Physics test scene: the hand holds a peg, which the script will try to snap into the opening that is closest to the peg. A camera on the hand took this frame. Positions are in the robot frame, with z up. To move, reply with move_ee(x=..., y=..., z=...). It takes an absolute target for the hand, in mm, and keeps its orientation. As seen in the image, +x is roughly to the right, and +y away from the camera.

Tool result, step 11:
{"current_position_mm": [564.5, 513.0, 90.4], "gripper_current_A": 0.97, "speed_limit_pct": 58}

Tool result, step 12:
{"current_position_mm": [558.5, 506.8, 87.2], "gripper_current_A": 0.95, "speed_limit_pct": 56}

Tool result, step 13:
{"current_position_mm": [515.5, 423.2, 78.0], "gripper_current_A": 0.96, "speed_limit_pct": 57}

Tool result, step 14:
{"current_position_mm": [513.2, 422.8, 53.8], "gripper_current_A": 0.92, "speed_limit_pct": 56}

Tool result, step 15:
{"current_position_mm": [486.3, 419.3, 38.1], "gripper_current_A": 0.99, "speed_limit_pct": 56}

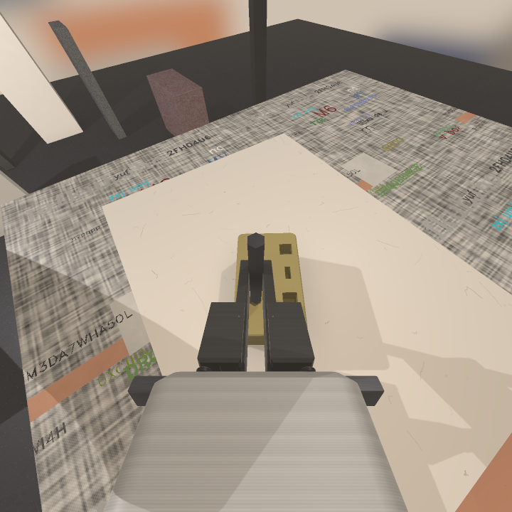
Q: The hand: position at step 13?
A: [515.5, 423.2, 78.0]

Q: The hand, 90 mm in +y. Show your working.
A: Now at [486.3, 419.3, 38.1]
Move by [0.0, 90.0, 0.0]
x: 486.3 + 0.0 = 486.3
y: 419.3 + 90.0 = 509.3
z: 38.1 + 0.0 = 38.1
Answer: move_ee(x=486.3, y=509.3, z=38.1)
